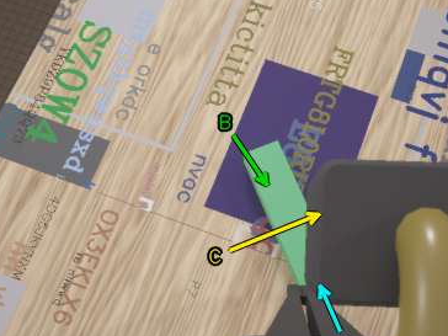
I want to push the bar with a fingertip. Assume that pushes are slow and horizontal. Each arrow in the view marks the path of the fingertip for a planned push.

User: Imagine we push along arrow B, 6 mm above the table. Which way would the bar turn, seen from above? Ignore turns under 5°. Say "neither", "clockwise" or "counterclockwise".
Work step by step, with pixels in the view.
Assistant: The push goes from (234, 136) to (266, 184).
In the view, it goes mostly down.
The center of mass is at (290, 219).
The push's line passes through the center of mass.
Pushing down, through the center of mass, slides it with almost no turn.
Answer: neither
